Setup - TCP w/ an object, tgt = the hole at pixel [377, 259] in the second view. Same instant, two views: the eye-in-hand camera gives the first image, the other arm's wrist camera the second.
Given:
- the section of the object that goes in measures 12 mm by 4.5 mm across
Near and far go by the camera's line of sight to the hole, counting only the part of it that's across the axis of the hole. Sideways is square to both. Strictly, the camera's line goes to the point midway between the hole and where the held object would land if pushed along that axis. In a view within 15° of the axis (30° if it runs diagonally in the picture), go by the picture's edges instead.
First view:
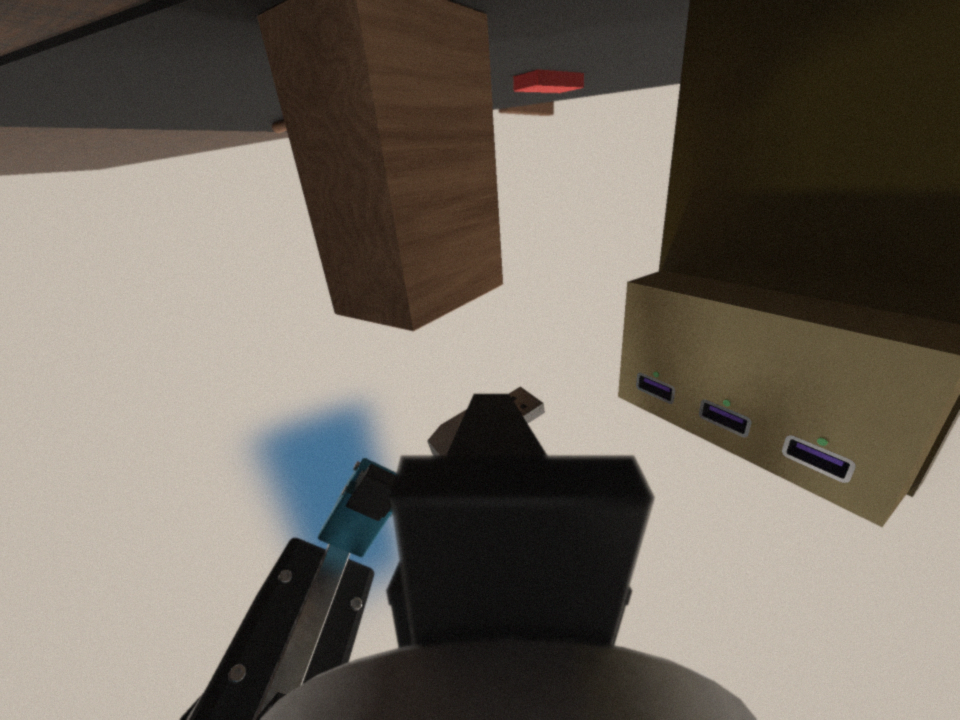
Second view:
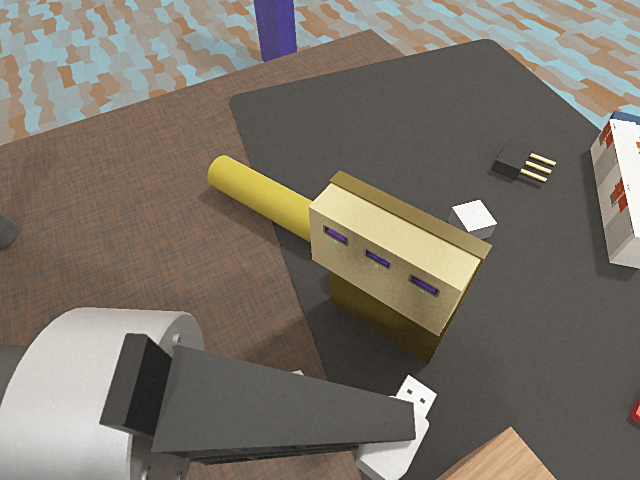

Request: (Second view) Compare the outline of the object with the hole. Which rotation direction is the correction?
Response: Counterclockwise
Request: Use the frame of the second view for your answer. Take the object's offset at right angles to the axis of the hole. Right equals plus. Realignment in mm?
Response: -42.0 mm
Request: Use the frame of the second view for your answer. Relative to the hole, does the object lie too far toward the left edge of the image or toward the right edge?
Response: It lies too far toward the right edge.
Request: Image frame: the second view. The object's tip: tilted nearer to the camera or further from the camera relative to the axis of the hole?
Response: Further
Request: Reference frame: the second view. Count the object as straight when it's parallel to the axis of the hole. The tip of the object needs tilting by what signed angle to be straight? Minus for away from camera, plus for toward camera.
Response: +10°
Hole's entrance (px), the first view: x=723, y=417
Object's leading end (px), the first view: x=532, y=398
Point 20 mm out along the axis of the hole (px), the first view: x=683, y=445
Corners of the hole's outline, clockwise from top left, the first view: x=704, y=402, x=747, y=420, x=744, y=434, x=701, y=415
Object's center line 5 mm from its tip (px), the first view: x=520, y=406
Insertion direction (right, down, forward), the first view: [0.83, -0.31, 0.46]
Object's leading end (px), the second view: x=420, y=386
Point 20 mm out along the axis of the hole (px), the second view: x=352, y=291
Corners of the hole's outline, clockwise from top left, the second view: x=366, y=249, x=390, y=263, x=389, y=269, x=365, y=255
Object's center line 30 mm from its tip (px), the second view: x=382, y=457
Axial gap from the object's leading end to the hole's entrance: 37.6 mm
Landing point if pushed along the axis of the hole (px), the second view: x=464, y=311
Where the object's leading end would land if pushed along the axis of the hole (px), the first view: x=610, y=362
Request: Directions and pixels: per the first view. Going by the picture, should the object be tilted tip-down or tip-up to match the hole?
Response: tip-down
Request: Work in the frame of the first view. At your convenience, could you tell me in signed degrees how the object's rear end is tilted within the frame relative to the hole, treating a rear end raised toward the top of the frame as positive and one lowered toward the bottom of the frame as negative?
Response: -6°
